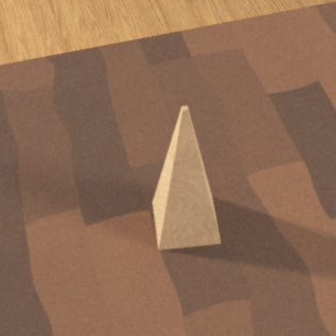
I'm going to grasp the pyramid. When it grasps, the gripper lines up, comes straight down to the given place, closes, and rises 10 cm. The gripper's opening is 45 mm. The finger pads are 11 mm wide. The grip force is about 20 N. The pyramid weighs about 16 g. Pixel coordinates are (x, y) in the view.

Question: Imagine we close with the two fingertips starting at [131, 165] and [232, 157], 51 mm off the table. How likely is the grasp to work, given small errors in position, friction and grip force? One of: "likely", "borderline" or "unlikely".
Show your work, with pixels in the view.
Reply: Way in: clear.
The fingers overlap it by 26 mm from their tips.
Width at the pads: 11 mm
Once gripped, the pads press on it about 10° from head-on.
Weight: about 16 g
Center of mass: [185, 195], 3 mm horizontally from the middle of where it's gripped
The pads can hold that.
Answer: likely
